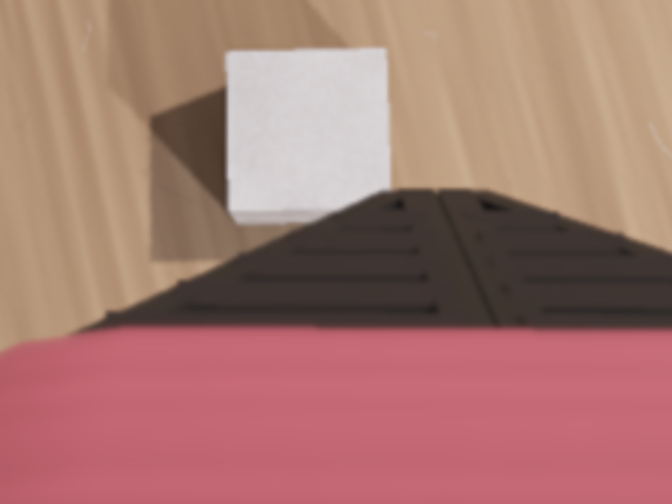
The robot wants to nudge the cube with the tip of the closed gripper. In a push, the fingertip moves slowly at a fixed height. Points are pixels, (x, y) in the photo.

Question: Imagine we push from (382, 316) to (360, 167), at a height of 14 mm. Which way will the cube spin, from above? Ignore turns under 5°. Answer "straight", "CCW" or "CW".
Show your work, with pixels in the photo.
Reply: In the photo, it goes mostly up.
The center of mass is at (308, 140).
The push's line passes right of the center of mass.
Pushing up, right of the center of mass, turns it counterclockwise.
Answer: CCW
